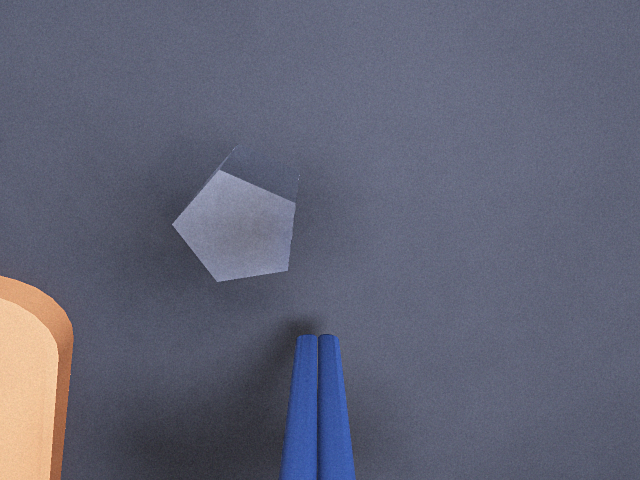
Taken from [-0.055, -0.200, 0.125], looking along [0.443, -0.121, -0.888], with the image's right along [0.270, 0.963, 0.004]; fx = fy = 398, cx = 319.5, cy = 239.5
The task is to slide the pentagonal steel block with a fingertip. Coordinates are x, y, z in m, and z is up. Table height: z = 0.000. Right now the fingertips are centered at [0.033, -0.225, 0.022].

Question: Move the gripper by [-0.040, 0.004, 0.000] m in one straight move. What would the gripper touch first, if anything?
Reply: The pentagonal steel block
